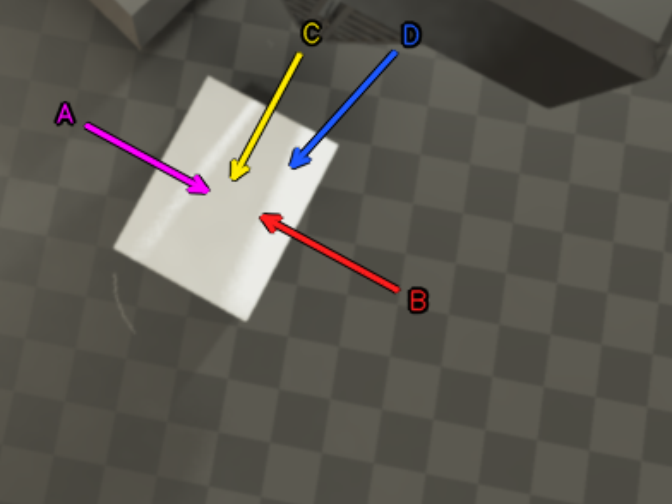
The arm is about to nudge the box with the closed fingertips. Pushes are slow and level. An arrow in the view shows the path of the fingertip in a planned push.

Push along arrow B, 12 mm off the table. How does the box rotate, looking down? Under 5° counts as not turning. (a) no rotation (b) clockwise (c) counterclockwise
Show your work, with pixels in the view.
The push goes from [396, 289] to [263, 217].
In the view, it goes mostly left.
The center of mass is at [224, 197].
The push's line passes through the center of mass.
Pushing left, through the center of mass, slides it with almost no turn.
Answer: a
